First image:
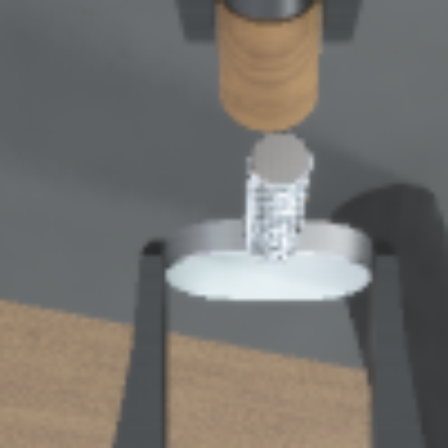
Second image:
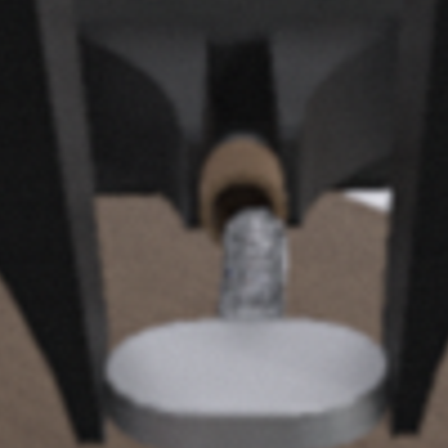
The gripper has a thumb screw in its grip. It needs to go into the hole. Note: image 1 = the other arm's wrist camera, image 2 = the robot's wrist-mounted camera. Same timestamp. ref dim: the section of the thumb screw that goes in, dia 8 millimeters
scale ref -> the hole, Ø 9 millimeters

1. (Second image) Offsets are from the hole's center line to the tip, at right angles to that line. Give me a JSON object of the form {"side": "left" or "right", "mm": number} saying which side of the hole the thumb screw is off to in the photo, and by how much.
{"side": "right", "mm": 1.5}
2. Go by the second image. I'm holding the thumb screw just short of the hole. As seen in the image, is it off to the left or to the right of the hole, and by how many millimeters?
To the right, 1.5 mm
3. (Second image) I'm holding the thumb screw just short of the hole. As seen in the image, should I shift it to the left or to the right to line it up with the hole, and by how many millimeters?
To the left, 1.5 mm
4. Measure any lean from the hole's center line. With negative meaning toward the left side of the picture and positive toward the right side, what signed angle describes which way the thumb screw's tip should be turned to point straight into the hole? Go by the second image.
-2.1°
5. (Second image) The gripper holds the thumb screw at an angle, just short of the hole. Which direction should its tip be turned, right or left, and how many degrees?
Left, 2.1 degrees
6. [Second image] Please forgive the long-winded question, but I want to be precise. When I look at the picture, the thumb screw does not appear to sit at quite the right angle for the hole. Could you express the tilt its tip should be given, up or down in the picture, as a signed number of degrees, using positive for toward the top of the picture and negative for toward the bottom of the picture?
-9.1°
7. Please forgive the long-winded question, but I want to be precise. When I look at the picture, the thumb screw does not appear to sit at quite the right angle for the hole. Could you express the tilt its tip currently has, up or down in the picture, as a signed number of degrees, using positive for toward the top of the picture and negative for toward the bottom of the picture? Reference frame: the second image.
+9.1°
